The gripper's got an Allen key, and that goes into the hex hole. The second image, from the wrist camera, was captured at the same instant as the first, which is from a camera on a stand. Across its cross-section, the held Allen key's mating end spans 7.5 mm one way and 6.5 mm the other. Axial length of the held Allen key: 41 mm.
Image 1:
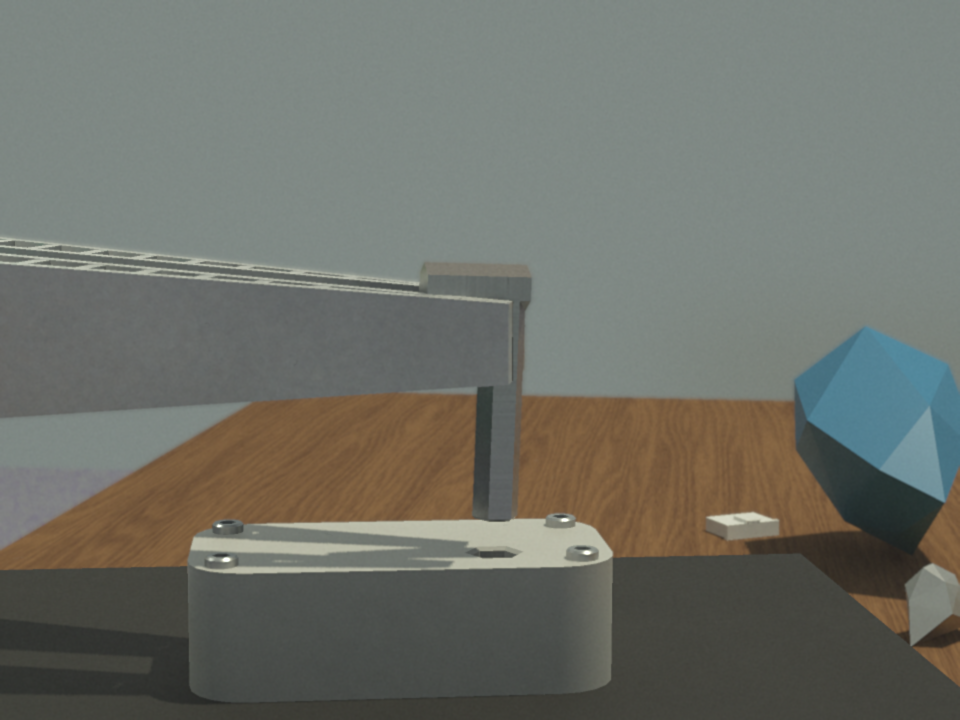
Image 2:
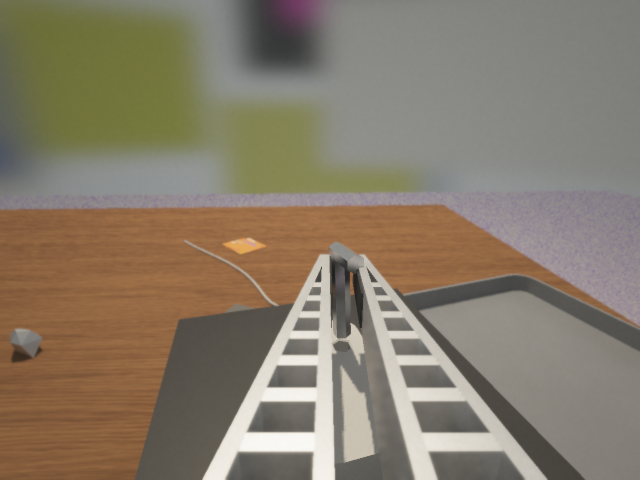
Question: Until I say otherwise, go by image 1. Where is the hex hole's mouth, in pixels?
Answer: [494, 552]
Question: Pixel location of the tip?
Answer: [494, 518]
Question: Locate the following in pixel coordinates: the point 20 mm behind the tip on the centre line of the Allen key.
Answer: [499, 395]
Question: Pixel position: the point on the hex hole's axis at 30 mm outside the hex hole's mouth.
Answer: [495, 368]
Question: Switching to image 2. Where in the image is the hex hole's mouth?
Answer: [341, 345]
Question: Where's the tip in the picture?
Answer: [342, 334]
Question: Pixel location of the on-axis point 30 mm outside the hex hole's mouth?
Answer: [343, 283]
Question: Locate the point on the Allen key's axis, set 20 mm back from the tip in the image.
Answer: [341, 292]
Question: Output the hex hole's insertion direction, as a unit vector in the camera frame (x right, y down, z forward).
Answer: [0.00, 0.94, 0.33]
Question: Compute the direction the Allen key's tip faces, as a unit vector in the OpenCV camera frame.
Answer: [0.03, 0.95, 0.30]
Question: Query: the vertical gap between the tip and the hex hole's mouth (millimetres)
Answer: 5.5 mm
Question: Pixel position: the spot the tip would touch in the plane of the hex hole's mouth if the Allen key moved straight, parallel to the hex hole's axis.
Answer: [341, 345]
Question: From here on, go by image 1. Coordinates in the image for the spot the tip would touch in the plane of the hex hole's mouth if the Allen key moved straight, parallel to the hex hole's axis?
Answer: [494, 552]
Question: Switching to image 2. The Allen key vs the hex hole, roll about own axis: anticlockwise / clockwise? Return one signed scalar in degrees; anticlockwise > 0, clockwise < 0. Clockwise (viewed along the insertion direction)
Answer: 8
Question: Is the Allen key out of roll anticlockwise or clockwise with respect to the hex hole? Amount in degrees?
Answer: Anticlockwise, 8°
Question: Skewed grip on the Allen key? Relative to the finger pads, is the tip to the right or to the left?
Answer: Right
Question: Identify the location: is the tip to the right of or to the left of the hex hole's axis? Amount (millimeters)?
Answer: 0.0 mm
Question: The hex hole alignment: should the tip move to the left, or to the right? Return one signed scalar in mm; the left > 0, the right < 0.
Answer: 0.0
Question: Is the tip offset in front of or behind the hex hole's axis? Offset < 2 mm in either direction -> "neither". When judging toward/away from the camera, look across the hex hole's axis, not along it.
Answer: neither
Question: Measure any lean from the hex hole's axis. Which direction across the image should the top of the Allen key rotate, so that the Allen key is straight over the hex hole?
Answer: Right
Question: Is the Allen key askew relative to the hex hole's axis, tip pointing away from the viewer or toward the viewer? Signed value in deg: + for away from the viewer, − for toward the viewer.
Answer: -2
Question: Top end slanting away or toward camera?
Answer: away
